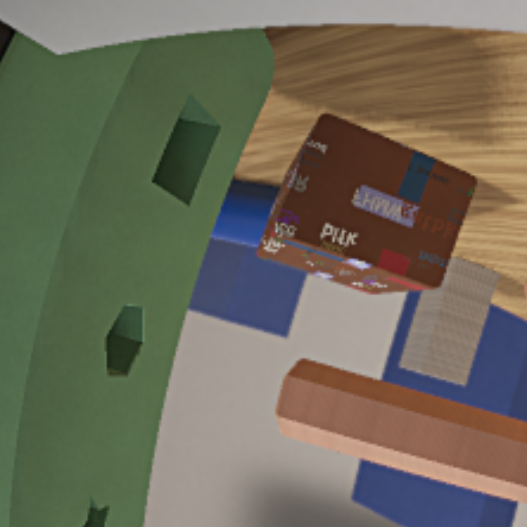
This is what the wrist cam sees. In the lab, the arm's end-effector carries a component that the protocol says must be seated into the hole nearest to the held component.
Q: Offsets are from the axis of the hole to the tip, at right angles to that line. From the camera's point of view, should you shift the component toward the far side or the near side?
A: The far side
